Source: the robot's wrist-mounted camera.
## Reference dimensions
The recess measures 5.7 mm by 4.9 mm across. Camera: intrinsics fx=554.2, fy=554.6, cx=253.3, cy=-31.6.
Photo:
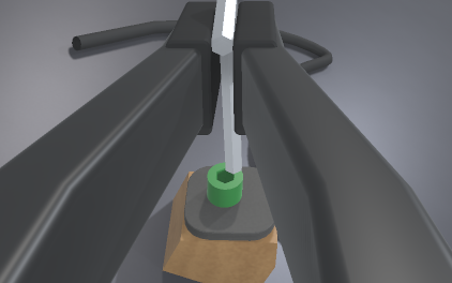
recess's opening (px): (225, 175)

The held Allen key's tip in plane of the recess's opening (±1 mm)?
no
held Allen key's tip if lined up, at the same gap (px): (226, 148)
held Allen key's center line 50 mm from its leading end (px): (227, 12)

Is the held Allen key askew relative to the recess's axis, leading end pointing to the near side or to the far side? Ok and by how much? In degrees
far side, 2°

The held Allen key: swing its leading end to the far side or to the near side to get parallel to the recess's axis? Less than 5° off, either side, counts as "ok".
ok
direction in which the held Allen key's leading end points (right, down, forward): [0.01, 0.90, 0.44]
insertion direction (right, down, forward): [-0.05, 0.91, 0.41]

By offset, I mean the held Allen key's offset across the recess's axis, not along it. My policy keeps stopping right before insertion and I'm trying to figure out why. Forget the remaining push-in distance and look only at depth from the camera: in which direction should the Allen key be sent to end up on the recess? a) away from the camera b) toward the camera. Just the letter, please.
a

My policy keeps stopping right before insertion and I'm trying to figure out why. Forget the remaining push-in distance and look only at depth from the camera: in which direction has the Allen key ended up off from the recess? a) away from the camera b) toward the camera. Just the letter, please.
b

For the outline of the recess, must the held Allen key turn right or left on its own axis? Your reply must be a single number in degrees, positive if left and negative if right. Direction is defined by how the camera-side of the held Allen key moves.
-1
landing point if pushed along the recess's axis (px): (232, 196)
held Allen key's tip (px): (233, 167)
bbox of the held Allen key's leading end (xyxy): [225, 161, 241, 174]
